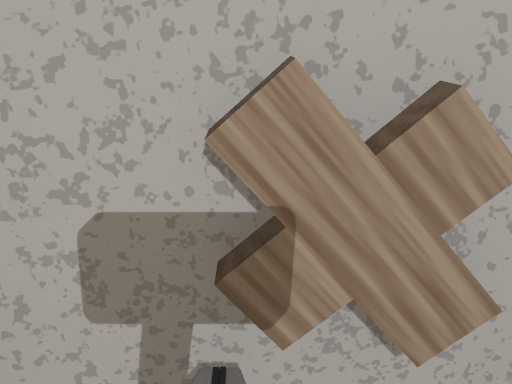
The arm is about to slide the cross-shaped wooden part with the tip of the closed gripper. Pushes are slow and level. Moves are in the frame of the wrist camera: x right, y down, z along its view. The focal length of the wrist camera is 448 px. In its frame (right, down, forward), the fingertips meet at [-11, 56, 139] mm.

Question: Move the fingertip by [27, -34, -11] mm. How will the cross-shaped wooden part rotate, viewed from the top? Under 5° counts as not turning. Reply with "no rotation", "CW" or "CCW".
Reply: no rotation
